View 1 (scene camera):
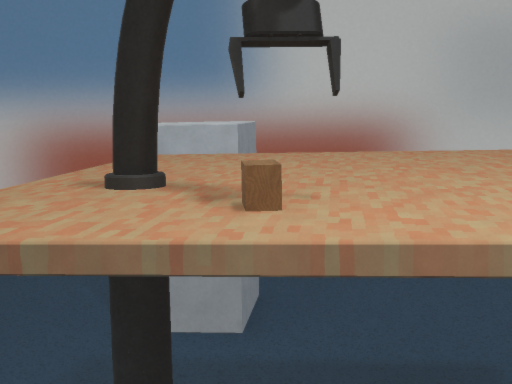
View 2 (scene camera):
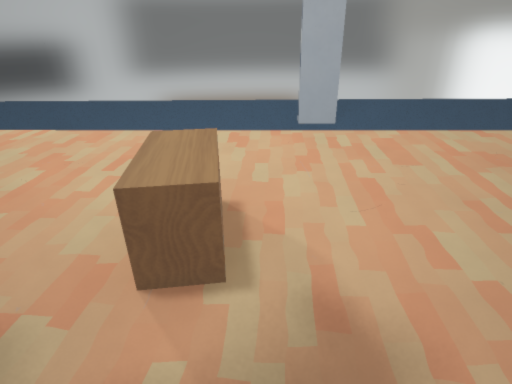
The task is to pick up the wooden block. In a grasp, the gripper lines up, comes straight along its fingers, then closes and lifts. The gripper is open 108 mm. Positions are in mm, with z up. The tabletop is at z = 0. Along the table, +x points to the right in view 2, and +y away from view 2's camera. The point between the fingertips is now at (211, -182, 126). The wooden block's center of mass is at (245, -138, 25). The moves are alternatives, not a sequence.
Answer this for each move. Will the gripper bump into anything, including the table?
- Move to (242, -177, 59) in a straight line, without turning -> No.
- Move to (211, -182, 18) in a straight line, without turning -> Yes.
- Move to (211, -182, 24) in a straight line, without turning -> Yes.
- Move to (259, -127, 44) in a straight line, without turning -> No.
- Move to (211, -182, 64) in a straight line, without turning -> No.
